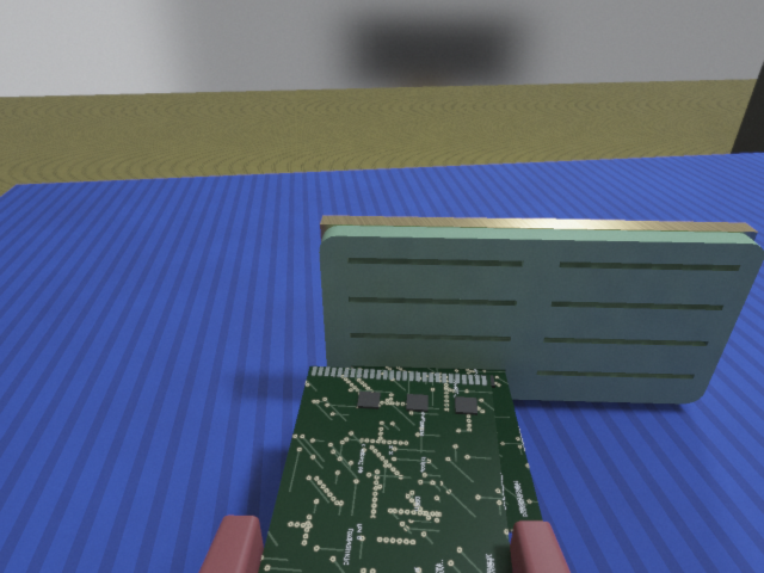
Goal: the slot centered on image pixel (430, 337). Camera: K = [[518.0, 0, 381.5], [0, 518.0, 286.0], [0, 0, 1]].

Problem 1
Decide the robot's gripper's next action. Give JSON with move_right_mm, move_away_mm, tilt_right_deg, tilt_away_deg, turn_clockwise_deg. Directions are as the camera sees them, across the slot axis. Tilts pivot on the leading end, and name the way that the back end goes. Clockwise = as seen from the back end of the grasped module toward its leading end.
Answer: {"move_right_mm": 10.6, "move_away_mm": 4.3, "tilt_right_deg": 3, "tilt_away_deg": -7, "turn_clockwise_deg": 0}
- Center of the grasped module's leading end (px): (399, 371)
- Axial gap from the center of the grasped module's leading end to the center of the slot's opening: 23 mm
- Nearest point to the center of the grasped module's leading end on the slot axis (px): (433, 381)
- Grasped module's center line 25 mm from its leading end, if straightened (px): (398, 433)
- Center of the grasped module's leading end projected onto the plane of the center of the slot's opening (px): (399, 328)
